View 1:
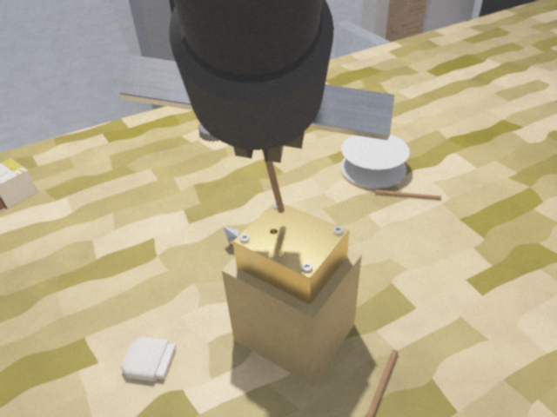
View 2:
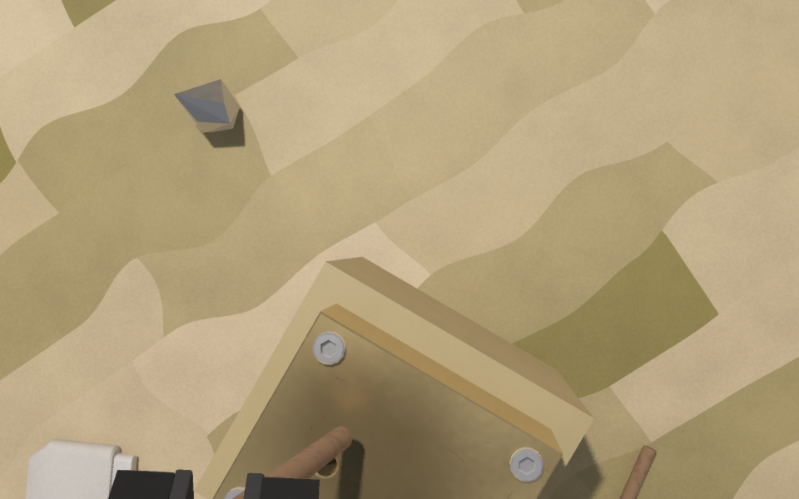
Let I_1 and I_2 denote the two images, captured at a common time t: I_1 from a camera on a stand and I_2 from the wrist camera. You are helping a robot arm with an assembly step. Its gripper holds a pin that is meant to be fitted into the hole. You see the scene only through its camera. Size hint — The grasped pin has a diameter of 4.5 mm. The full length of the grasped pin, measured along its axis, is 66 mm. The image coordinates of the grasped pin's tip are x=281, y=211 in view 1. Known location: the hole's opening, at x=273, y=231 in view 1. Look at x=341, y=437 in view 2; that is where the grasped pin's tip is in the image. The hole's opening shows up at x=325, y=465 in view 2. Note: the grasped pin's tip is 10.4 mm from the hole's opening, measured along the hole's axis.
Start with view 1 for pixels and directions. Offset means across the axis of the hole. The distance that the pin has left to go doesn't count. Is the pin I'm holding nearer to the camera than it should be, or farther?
It's farther than it should be.
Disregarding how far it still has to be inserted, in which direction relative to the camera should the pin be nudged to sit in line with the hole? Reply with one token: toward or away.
toward
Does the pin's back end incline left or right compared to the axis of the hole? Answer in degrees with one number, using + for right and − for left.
-9
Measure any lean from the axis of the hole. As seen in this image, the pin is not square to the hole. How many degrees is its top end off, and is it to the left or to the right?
9 degrees, to the left
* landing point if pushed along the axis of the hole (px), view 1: x=282, y=223
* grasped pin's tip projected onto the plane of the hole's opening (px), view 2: x=348, y=426
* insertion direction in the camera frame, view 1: [0.04, 0.76, 0.65]
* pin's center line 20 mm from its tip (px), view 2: x=308, y=461
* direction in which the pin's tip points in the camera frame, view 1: [0.19, 0.75, 0.63]
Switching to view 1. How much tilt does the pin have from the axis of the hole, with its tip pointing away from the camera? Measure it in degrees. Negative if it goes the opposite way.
-1
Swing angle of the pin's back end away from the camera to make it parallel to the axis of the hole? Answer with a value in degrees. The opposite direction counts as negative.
-1
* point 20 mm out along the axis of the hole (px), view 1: x=272, y=207
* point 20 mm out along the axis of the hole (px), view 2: x=308, y=491
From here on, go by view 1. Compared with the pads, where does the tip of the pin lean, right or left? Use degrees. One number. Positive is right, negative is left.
17
